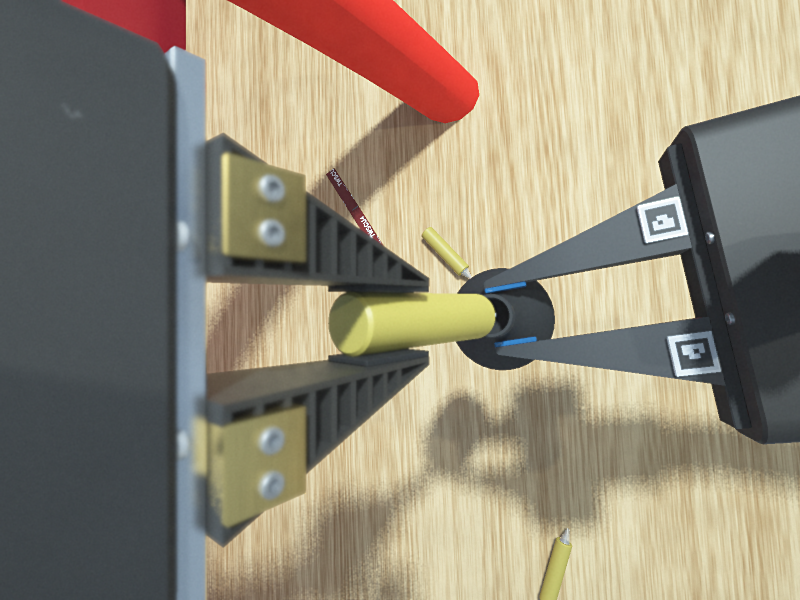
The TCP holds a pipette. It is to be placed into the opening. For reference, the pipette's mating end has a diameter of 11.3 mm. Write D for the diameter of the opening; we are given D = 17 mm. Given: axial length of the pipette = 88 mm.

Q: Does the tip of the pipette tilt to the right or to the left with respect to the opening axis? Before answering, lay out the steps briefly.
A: Tip at (493, 315)
50 mm back along its center line: (426, 319)
If it were straight, that would be at (477, 309)
The difference has a component of 52.9 px to the left
At about 2.93 px/mm, that's 52.9 / 2.93 = 18.1 mm
Its rear end leans asin(18.1 / 50) = 21° that way, so its tip points to the right
=> right

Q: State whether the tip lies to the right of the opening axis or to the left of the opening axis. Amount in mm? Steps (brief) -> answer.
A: Tip at (493, 315), opening at (490, 315)
Gap along the axis ≈ 8.5 mm
Pushed straight in, it lands at (495, 315)
Its miss has a component of 5.2 px to the right
Scale that way ≈ 2.22 px/mm
Offset = 5.2 / 2.22 = 2.3 mm
=> right, 2.3 mm

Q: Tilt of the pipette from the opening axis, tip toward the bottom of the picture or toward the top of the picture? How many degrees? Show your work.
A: Tip at (493, 315)
50 mm back along its center line: (426, 319)
If it were straight, that would be at (477, 309)
The difference has a component of 8.7 px toward the bottom of the picture
At about 2.97 px/mm, that's 8.7 / 2.97 = 2.9 mm
Its rear end leans asin(2.9 / 50) = 3° that way, so its tip points toward the top of the picture
=> up, 3°

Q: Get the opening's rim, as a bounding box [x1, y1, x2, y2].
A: [472, 297, 509, 334]

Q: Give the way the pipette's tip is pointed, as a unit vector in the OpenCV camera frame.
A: [0.64, 0.00, 0.77]

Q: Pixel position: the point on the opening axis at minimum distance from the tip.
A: (488, 314)

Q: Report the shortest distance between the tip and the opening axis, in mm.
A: 2.4 mm
